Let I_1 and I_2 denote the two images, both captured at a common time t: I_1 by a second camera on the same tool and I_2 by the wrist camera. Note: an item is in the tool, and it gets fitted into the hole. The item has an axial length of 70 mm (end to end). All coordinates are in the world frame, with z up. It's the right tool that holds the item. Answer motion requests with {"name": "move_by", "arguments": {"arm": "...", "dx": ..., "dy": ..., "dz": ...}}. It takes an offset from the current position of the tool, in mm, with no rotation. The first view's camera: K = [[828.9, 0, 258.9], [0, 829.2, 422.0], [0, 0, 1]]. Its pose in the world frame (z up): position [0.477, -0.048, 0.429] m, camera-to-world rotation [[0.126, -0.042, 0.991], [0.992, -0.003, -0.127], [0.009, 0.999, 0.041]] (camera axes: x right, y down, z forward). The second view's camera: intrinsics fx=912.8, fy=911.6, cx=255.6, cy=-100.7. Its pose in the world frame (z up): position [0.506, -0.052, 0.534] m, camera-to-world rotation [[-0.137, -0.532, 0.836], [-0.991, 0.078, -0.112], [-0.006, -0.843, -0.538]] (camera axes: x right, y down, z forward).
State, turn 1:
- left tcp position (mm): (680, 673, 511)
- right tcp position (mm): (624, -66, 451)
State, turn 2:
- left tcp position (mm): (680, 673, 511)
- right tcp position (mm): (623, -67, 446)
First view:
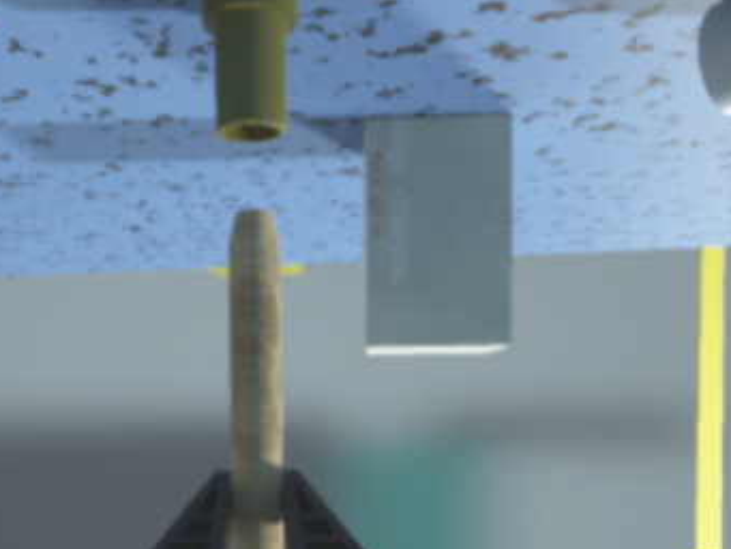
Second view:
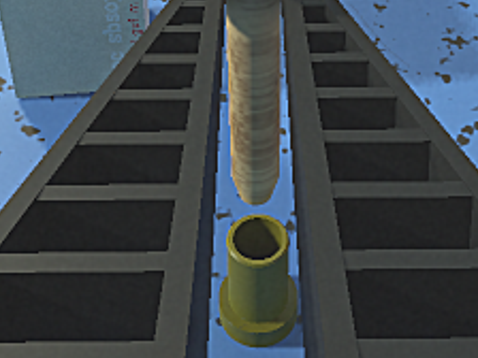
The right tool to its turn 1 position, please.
{"name": "move_by", "arguments": {"arm": "right", "dx": 1, "dy": 1, "dz": 5}}

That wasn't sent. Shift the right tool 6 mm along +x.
{"name": "move_by", "arguments": {"arm": "right", "dx": 6, "dy": 0, "dz": 0}}
